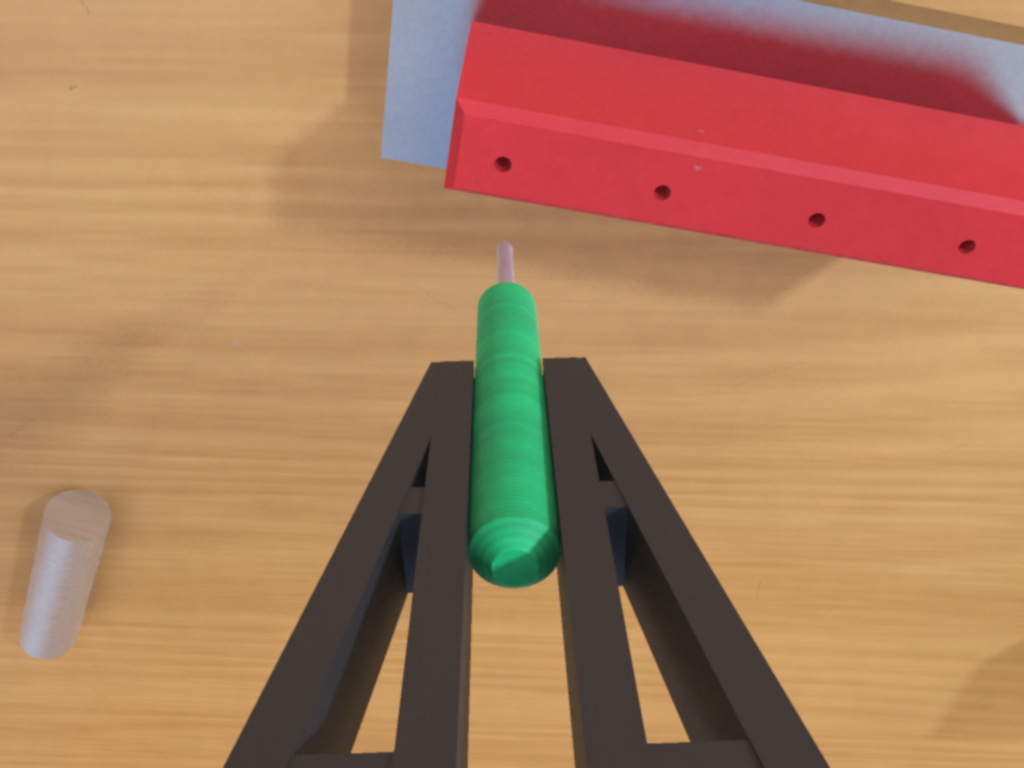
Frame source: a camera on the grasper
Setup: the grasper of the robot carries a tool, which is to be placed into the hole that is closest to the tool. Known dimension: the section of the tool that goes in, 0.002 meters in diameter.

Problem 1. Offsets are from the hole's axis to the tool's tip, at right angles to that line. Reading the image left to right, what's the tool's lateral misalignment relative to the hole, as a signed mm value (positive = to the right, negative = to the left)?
+1.2 mm

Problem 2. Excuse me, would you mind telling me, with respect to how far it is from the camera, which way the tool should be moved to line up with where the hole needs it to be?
Nearer the camera

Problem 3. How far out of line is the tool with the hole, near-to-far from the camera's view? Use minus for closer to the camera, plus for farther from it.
+2.3 mm

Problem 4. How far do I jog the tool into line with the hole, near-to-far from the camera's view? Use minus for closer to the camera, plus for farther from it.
-2.3 mm

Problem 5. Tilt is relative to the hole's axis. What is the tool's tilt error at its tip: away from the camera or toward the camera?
The tip is off by 14° away from the camera.

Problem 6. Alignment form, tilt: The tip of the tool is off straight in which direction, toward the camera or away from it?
The tip is off straight by 14° away from the camera.

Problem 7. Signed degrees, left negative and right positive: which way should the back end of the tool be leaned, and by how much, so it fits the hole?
-2°

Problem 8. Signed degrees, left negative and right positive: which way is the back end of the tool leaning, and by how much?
+2°
